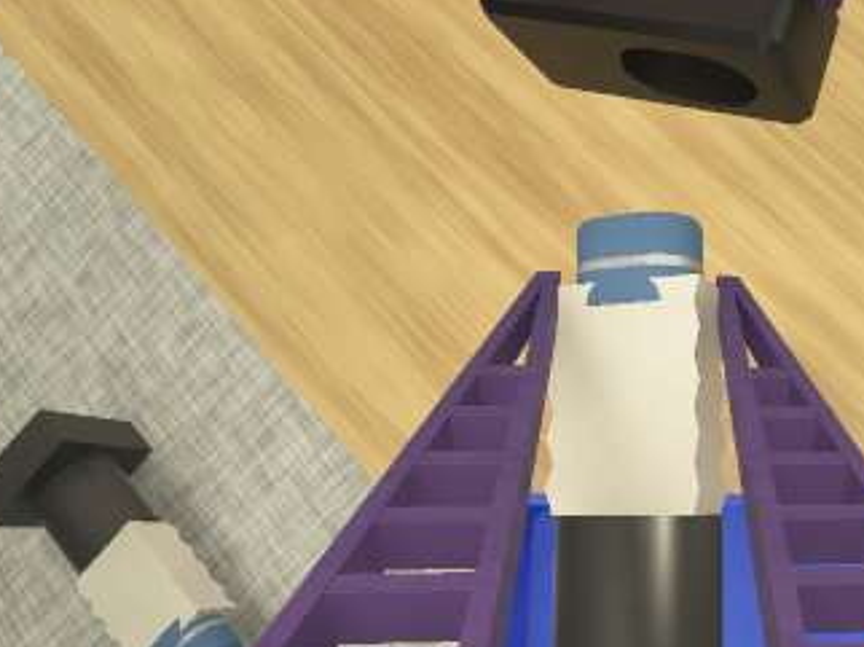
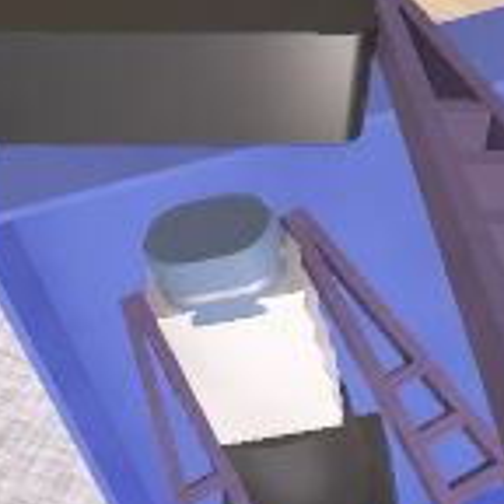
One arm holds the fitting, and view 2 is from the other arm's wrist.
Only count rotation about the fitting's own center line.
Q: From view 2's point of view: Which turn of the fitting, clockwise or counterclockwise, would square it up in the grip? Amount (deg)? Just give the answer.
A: counterclockwise, 23 degrees
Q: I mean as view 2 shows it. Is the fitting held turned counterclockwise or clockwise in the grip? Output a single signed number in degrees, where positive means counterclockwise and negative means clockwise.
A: -23
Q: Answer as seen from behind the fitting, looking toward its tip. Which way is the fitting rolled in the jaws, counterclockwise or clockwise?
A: counterclockwise
